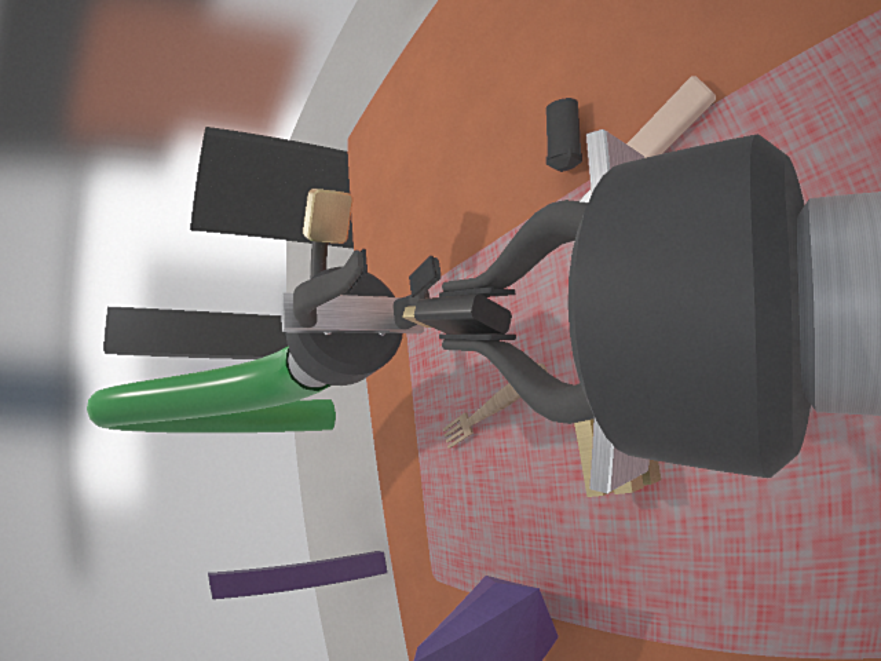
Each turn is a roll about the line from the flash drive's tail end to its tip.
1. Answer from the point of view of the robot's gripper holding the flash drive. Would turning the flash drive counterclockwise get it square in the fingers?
Yes
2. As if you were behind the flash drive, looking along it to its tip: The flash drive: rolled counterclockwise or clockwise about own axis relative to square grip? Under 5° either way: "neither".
Clockwise
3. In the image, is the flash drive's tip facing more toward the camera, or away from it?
Away
